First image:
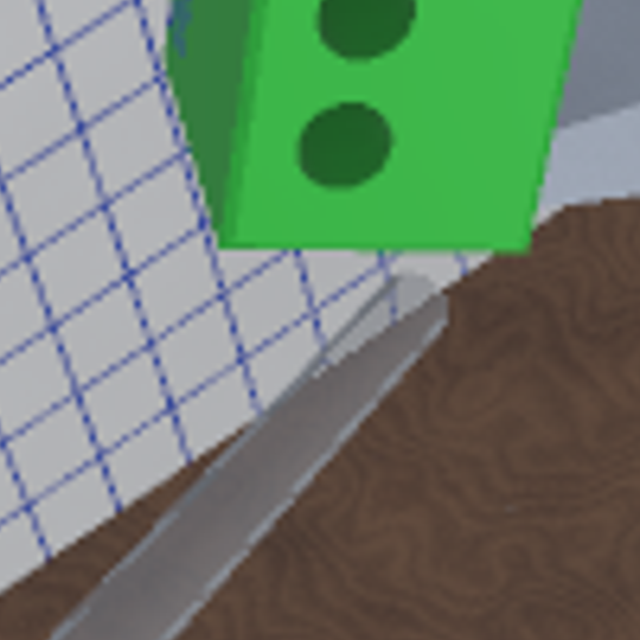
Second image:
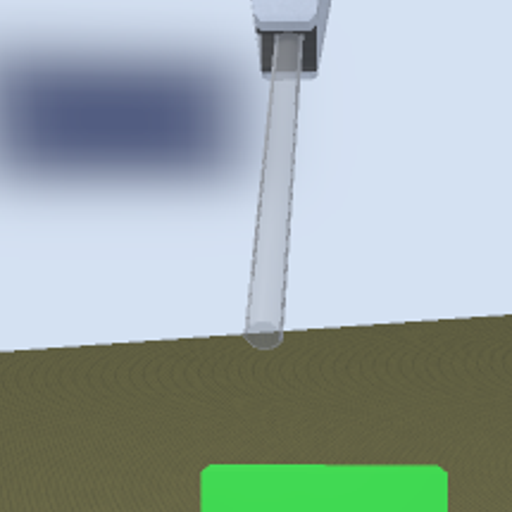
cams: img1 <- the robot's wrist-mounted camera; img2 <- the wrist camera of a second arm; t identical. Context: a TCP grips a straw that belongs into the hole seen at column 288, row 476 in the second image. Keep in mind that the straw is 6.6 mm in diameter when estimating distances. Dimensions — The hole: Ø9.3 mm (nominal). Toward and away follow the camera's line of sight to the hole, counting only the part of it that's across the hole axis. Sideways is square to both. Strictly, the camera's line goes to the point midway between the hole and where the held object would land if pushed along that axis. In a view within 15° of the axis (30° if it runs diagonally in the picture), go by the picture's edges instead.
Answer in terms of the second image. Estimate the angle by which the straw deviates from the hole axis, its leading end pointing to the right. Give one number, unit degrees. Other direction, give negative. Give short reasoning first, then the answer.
Leading end at (263, 335)
50 mm back along its center line: (278, 163)
If it were straight, that would be at (267, 53)
The difference has a component of 11.4 px to the right
At about 5.31 px/mm, that's 11.4 / 5.31 = 2.1 mm
Its tail end leans asin(2.1 / 50) = 2° that way, so its leading end points to the left
Answer: -2
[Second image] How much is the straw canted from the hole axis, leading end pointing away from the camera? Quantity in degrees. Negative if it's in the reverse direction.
-32
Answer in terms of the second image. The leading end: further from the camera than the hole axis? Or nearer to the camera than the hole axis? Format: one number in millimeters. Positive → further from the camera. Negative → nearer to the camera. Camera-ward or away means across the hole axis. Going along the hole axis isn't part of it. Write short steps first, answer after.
The second image: leading end at (263, 335), hole at (288, 476)
The first image: leading end at (412, 306), hole at (344, 146)
Let g be the gap along the axis, d the offset away from the second image's camera, and s the offset to the right in the second image
s ≈ -4.5 mm
In the second image it looks 23.8 mm out along the axis: 1.0 g - 0.09 d = 23.8
In the first image it looks 0.1 mm across the axis (right is positive): -0.91 d + 0.42 s = 0.1
Solving: g = 23.6 mm, d = -2.2 mm
Answer: -2.2
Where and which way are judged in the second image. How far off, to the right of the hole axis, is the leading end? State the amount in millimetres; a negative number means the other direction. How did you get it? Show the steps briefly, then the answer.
Leading end at (263, 335), hole at (288, 476)
Gap along the axis ≈ 23.7 mm
Pushed straight in, it lands at (261, 474)
Its miss has a component of 26.8 px to the left
Scale that way ≈ 5.95 px/mm
Offset = 26.8 / 5.95 = 4.5 mm
Answer: -4.5
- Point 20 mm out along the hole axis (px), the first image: (385, 243)
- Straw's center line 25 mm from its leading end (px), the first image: (304, 425)
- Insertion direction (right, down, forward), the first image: [0.02, -0.58, 0.81]
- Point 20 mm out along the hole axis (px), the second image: (289, 360)
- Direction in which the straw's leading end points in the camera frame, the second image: [-0.04, 0.79, -0.61]
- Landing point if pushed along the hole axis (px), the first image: (362, 187)
